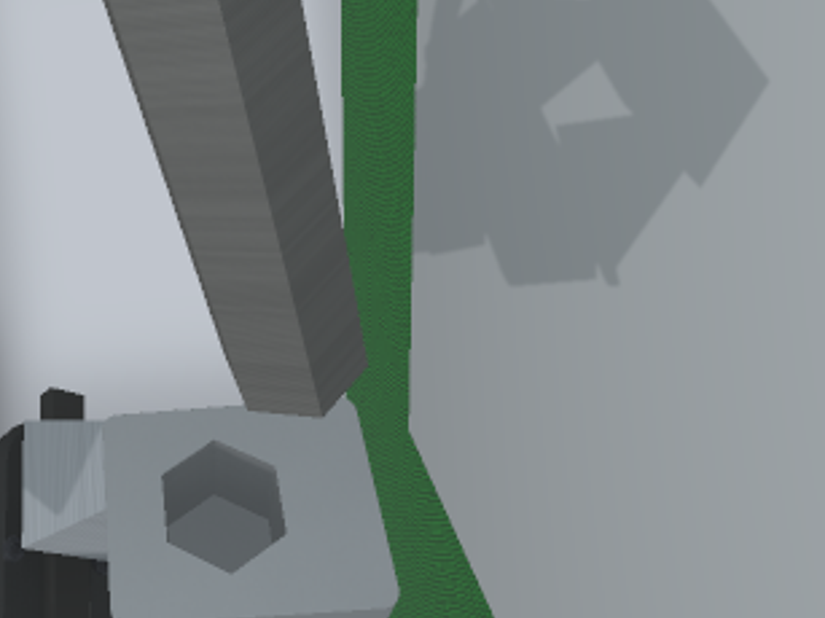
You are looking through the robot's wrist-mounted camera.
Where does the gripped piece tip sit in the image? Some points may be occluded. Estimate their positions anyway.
(295, 365)
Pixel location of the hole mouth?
(222, 503)
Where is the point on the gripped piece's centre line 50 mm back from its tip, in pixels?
(211, 49)
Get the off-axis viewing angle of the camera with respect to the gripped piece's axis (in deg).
36 degrees
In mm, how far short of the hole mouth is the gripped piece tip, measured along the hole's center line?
21.6 mm
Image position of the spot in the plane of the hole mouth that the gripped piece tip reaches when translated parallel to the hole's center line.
(285, 436)
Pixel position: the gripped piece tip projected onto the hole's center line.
(224, 439)
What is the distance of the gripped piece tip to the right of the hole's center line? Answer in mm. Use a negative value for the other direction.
+7.8
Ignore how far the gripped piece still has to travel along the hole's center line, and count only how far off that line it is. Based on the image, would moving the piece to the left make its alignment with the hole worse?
No
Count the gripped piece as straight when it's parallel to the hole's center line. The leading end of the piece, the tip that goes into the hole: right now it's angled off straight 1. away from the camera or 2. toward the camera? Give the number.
2
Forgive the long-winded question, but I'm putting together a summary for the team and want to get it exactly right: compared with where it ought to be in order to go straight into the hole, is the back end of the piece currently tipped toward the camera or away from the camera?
Away
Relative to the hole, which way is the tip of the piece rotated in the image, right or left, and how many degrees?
Right, 13 degrees
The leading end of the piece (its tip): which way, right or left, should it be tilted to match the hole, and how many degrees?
Left, 13°
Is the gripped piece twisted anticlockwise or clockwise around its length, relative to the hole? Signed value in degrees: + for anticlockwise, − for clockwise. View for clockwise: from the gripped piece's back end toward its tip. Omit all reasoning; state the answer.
+12
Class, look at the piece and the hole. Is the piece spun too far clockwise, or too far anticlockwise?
anticlockwise
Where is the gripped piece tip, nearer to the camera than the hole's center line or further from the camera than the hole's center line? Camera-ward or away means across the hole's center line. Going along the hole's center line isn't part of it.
further
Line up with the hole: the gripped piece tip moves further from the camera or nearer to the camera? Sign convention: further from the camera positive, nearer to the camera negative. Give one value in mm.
-11.1
